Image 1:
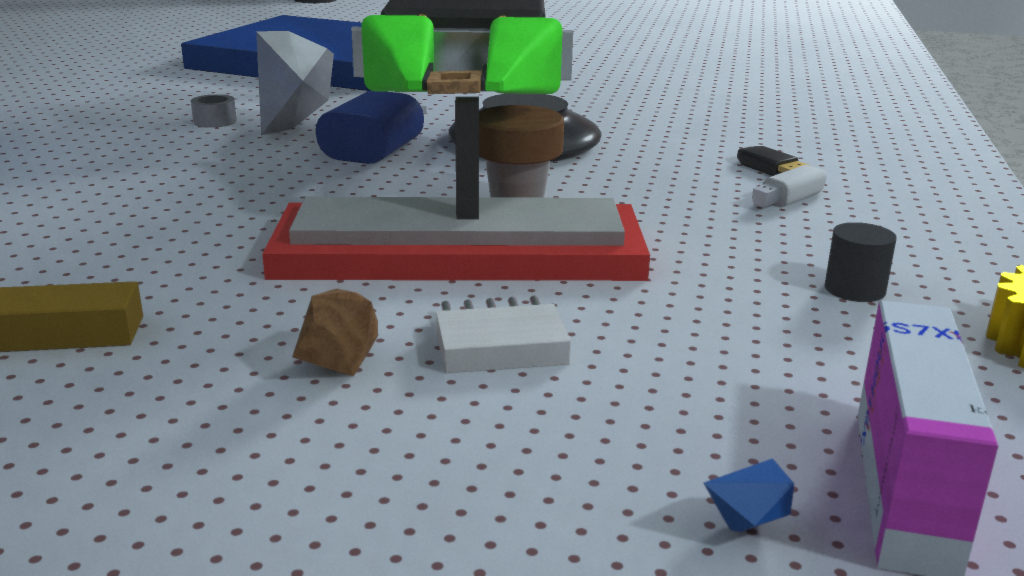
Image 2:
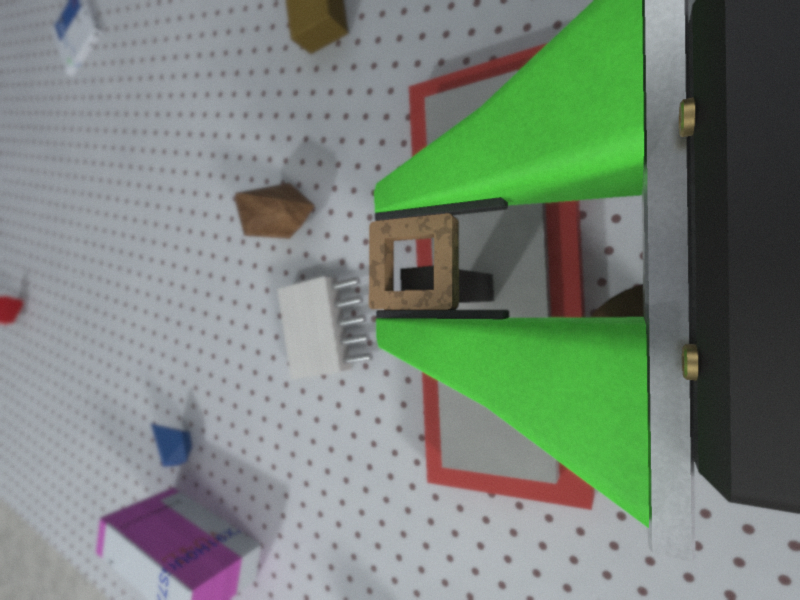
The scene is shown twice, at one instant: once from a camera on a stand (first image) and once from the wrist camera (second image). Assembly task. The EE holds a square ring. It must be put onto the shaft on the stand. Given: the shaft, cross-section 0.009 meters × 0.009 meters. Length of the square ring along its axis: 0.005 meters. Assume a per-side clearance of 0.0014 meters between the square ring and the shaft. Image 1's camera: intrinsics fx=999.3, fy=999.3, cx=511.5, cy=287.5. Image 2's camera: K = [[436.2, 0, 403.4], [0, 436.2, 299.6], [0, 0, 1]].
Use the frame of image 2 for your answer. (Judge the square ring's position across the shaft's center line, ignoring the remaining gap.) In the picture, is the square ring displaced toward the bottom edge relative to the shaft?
No
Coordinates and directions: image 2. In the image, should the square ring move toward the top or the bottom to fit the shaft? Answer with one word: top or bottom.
bottom
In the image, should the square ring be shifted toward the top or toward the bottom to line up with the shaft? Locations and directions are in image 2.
Toward the bottom
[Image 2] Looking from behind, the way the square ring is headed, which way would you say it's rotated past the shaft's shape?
Clockwise.
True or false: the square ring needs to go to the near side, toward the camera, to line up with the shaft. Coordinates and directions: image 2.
False
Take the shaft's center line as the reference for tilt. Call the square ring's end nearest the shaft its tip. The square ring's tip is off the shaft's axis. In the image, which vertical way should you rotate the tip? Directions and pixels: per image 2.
Up
